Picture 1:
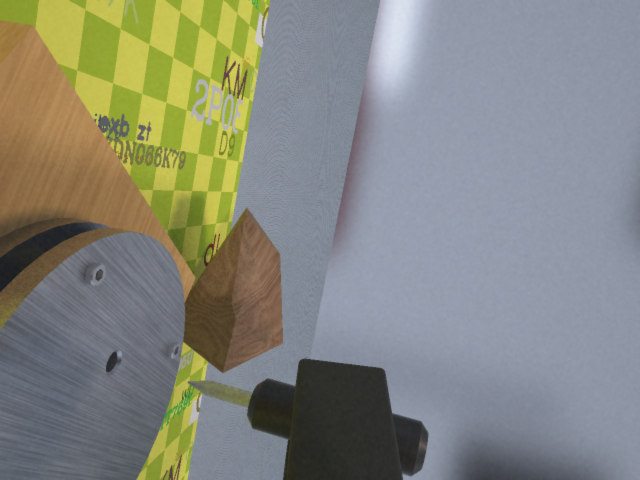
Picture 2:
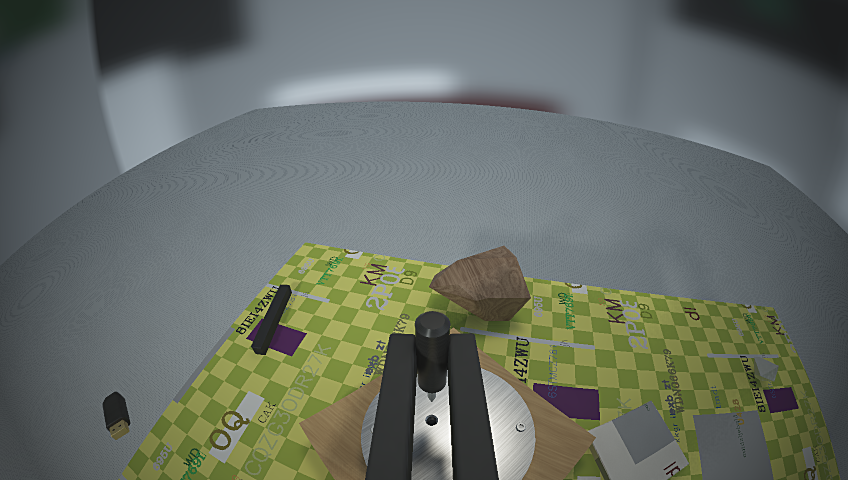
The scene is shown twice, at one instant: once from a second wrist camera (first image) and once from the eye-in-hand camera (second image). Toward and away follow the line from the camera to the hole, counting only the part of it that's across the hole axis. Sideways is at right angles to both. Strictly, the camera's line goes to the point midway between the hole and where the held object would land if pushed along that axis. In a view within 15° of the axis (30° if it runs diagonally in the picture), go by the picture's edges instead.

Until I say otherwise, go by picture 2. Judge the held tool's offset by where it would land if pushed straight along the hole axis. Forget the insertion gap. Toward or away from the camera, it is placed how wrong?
Too far away from the camera
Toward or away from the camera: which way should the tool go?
Toward the camera
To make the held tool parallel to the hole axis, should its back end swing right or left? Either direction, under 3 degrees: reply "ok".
ok
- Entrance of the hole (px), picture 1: (114,362)
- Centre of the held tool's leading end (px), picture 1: (188,382)
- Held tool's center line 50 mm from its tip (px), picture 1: (378,437)
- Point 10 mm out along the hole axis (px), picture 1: (148,372)
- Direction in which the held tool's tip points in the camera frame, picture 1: [-0.96, -0.21, 0.18]
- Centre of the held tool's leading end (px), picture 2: (431,401)
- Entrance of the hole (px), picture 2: (431,420)
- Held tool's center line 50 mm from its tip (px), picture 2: (432,339)
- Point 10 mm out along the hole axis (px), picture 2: (431,412)
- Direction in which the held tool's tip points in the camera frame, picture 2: [0.01, 0.83, 0.56]
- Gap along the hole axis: 21.1 mm
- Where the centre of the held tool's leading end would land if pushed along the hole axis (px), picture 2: (431,419)
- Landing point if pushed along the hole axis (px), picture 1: (115,361)
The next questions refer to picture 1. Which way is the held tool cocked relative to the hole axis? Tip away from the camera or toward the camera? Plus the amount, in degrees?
0 degrees
